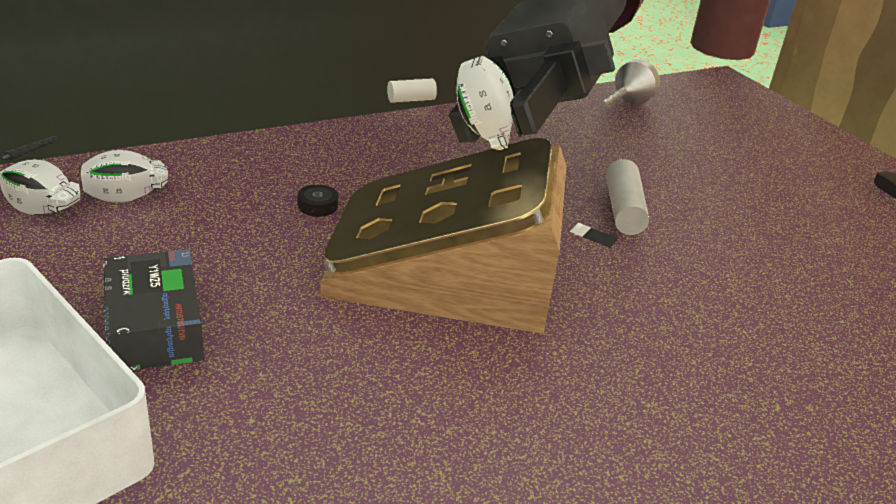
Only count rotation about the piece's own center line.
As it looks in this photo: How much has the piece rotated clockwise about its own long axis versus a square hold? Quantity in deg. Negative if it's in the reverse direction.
-17
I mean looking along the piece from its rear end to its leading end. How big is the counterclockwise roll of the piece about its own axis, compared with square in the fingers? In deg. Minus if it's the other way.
17
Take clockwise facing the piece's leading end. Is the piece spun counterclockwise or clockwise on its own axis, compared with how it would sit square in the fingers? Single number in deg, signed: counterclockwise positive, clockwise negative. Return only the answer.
-17
